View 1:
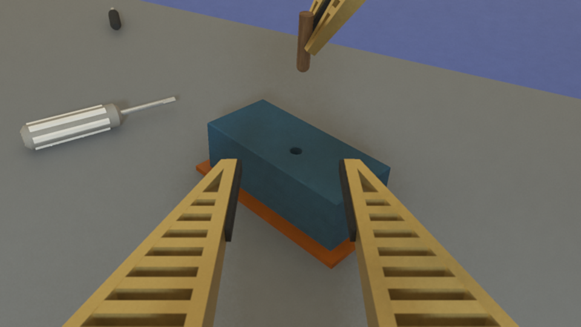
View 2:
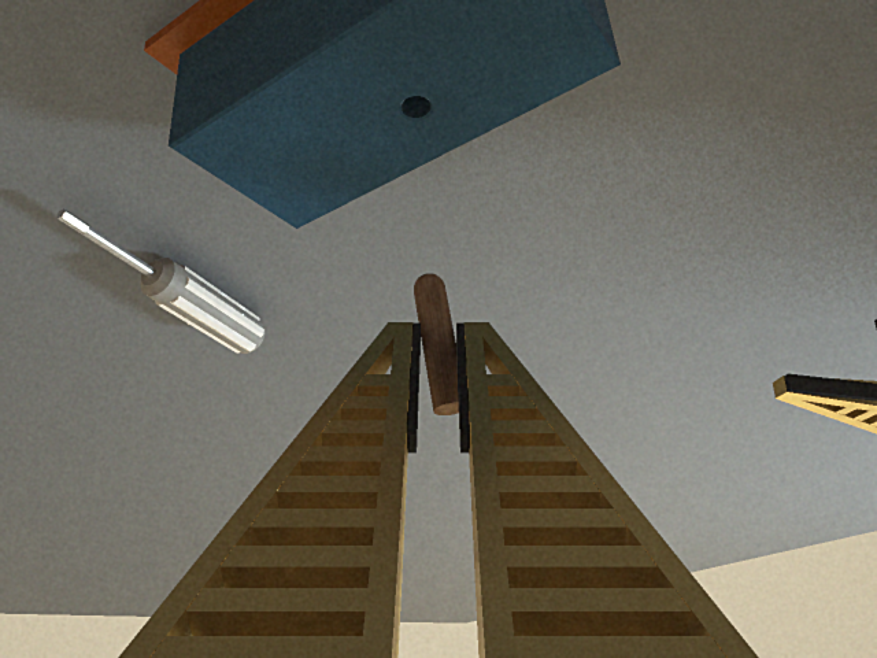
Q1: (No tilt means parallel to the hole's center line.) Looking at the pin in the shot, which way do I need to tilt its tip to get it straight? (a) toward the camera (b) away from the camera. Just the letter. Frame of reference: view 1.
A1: a

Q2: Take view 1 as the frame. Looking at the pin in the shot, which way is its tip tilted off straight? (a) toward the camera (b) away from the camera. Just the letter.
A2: b
